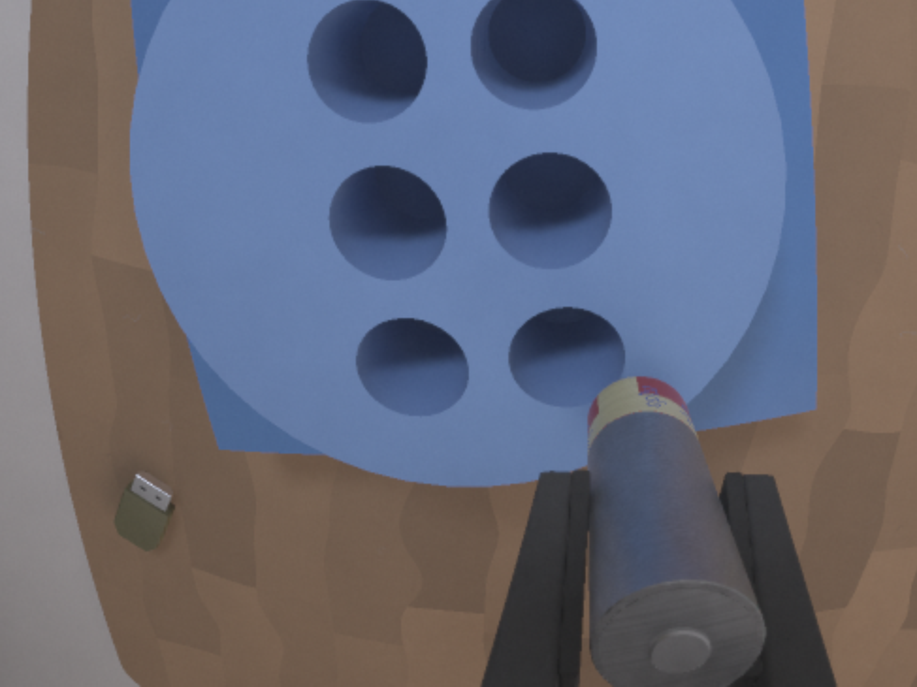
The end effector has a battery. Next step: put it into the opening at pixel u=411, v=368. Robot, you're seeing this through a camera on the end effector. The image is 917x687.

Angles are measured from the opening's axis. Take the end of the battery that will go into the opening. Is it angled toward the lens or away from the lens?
Away from the lens
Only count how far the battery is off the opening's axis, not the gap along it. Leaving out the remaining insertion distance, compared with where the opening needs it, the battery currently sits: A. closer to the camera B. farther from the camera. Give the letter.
B
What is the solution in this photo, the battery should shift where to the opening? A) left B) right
A
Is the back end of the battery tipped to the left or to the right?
left
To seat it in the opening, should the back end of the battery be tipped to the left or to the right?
right
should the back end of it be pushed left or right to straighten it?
right
